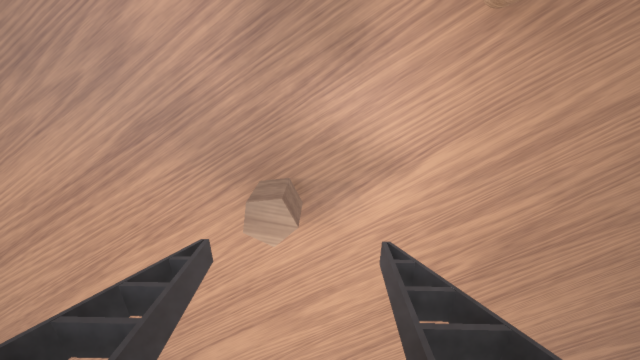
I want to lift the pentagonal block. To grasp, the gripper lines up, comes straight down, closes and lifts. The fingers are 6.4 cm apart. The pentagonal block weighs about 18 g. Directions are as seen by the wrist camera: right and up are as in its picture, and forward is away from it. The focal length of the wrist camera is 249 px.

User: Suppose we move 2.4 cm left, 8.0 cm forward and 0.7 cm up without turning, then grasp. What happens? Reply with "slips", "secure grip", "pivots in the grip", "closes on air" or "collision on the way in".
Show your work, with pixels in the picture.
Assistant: Open fingertips: (227, 207) and (318, 208)
Their height above the table: 1.6 cm
Way in: clear.
The fingers overlap it by 1.9 cm from their tips.
Width at the pads: 3.4 cm
Once gripped, the pads press on it about 5° from head-on.
Weight: about 18 g
Center of mass: (273, 209), 0.1 cm horizontally from the middle of where it's gripped
The pads can hold that.
Answer: secure grip

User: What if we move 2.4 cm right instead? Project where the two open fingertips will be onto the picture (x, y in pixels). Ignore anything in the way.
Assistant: (275, 250) and (445, 252)

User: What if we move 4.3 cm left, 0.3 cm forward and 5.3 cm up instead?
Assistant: (104, 112) and (268, 114)
